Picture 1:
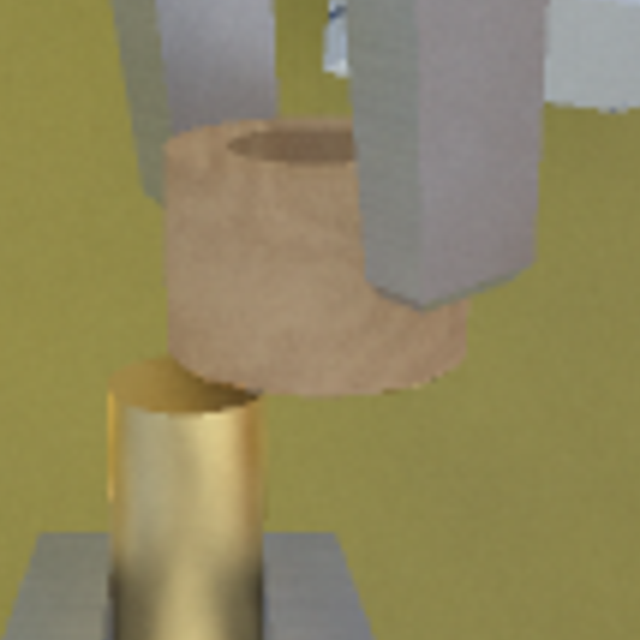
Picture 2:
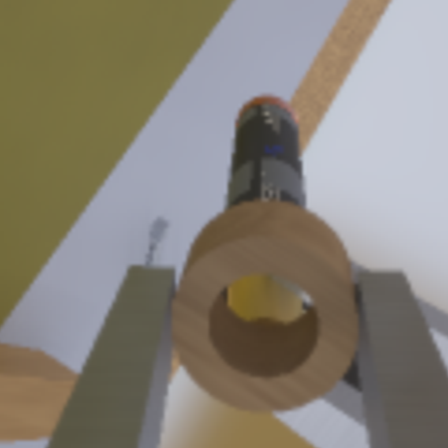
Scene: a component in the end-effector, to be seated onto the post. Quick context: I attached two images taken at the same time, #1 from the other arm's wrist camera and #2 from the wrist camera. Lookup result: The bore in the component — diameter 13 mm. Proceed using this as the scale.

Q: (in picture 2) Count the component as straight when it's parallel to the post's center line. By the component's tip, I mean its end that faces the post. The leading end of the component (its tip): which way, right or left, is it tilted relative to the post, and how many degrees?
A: Right, 2°
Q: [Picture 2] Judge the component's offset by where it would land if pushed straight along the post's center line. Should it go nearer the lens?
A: No
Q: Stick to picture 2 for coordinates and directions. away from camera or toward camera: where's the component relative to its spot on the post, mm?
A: toward camera, 11.3 mm
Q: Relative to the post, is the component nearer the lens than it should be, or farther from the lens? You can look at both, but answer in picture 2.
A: Nearer
